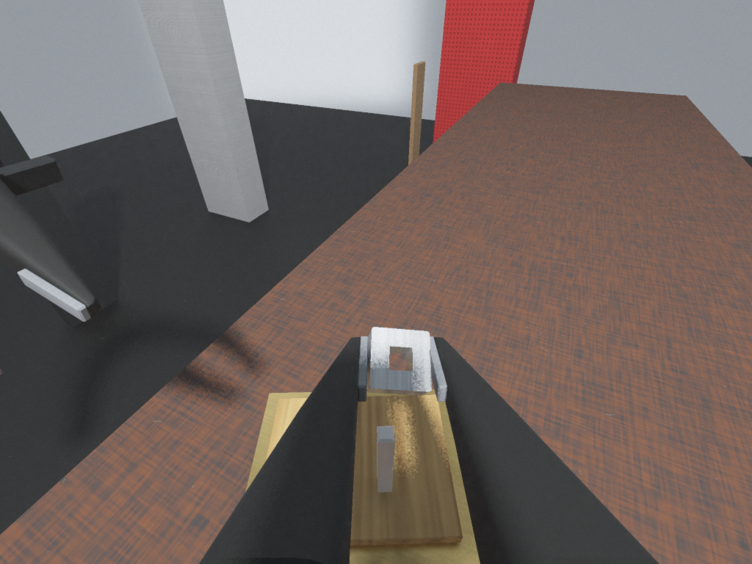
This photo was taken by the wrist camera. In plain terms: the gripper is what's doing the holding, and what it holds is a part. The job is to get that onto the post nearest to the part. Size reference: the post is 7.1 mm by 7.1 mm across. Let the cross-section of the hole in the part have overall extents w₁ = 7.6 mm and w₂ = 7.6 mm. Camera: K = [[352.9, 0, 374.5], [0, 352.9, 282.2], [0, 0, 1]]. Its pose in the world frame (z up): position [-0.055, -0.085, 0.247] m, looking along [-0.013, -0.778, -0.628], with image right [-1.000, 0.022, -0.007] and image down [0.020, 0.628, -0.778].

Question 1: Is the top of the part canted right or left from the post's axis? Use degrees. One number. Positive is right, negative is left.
11
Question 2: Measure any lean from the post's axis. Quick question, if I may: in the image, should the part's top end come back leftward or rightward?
It should come back 11° leftward.
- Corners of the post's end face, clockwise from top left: [379, 427], [391, 427], [392, 438], [379, 438]
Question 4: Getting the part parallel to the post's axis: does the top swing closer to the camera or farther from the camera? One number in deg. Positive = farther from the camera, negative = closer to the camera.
25
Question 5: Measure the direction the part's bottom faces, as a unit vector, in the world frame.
[0.16, -0.43, -0.89]
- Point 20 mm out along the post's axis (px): [386, 405]
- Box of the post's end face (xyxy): [379, 427, 392, 438]
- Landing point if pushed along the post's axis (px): [392, 428]
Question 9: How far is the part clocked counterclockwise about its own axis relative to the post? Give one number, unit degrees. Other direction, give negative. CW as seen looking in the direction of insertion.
-1
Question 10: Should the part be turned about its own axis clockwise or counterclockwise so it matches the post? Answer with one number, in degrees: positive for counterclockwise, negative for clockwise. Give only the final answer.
1
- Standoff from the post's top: 41.9 mm
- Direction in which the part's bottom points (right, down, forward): [-0.16, 0.42, 0.89]
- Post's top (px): [385, 432]
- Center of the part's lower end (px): [395, 364]
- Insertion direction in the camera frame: [0.01, 0.78, 0.63]
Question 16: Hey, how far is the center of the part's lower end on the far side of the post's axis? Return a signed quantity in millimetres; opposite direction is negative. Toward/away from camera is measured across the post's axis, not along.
2.2
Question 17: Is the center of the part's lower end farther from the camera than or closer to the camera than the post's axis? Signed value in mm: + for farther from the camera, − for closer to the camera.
2.2
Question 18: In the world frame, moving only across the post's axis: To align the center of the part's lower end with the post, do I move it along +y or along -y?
+y
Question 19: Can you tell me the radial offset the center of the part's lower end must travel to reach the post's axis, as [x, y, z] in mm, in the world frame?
[2.8, 2.0, 0.0]
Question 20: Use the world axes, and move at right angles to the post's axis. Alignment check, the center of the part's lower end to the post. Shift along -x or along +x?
+x
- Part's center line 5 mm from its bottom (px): [398, 361]
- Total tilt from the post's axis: 27°
